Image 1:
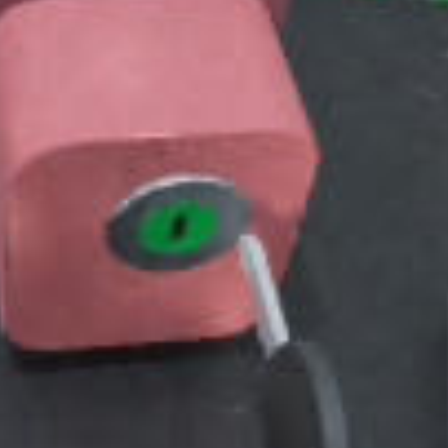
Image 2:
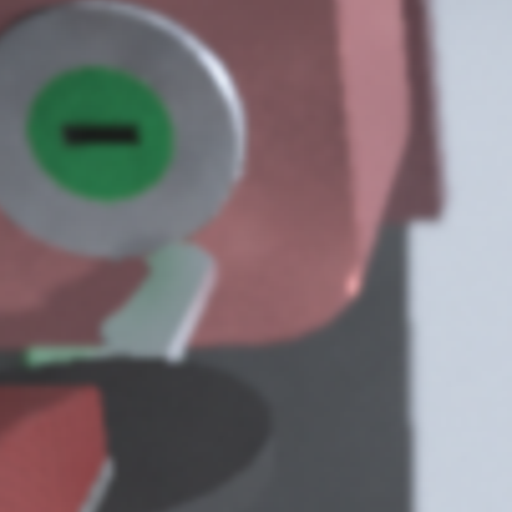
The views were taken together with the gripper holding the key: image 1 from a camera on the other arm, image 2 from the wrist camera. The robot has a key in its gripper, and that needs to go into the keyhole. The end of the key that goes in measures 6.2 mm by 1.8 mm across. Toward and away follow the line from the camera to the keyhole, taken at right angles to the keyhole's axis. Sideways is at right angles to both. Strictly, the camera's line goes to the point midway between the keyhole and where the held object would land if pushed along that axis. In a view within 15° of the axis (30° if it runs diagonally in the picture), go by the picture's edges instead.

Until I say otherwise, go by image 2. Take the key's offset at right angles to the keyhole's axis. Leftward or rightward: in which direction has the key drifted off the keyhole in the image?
Rightward

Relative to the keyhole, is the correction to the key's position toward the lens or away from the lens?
Toward the lens

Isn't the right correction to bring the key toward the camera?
Yes
